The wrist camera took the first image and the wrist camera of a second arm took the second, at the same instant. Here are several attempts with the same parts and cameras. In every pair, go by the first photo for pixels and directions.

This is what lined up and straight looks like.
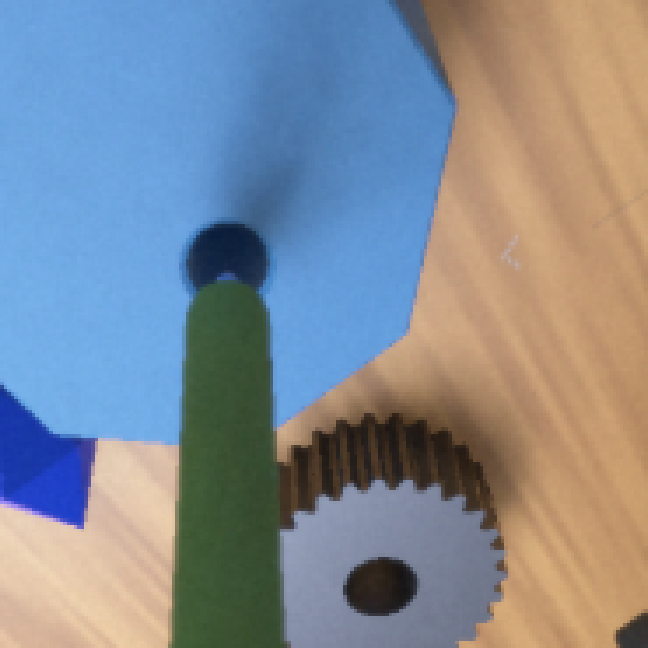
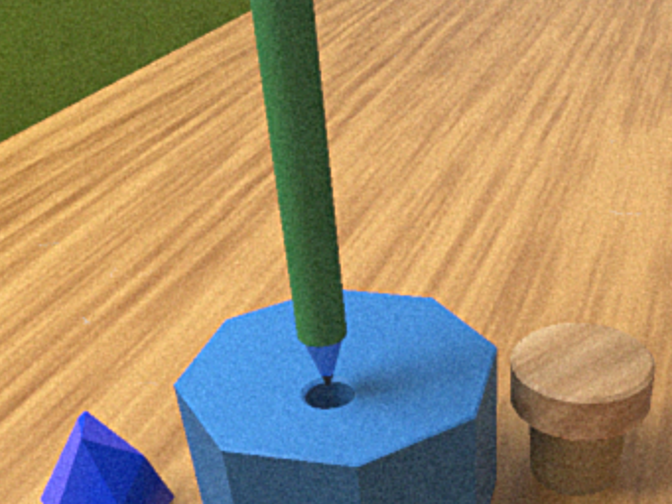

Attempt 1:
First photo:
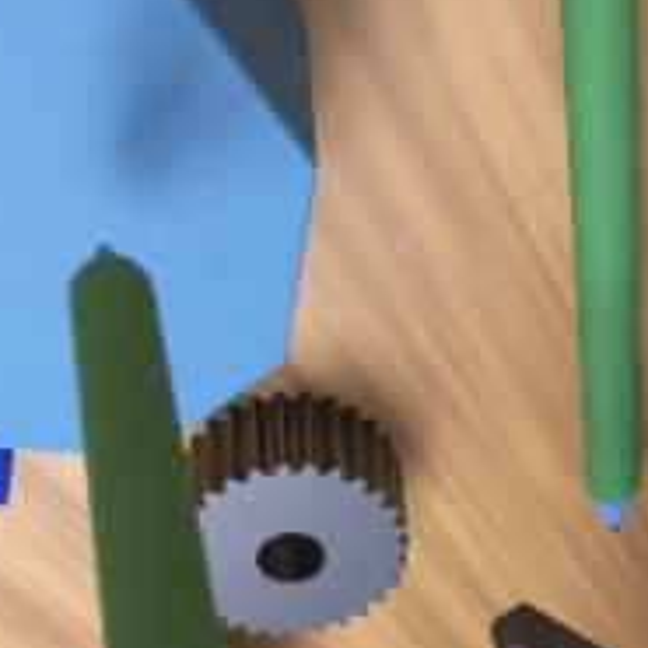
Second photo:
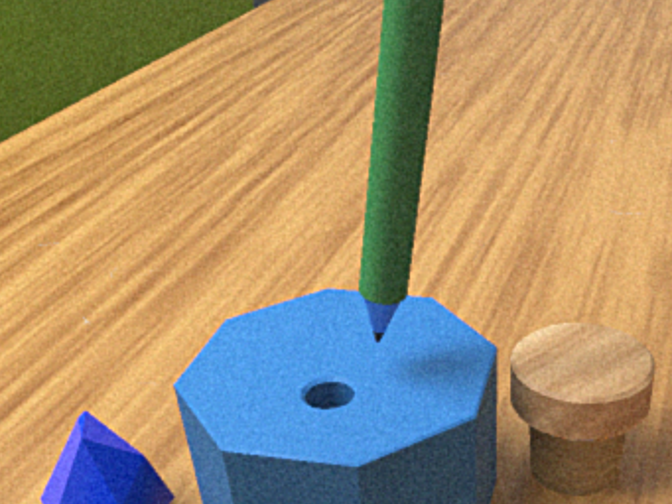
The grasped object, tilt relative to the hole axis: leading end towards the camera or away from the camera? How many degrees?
away, 6.6°
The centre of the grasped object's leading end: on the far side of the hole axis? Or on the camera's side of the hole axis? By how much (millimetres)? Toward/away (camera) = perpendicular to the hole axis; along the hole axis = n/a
camera's side, 13 mm
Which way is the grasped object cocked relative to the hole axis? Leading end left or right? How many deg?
left, 6.8°
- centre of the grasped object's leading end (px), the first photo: (104, 246)
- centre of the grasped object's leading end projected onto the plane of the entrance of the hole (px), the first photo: (107, 211)
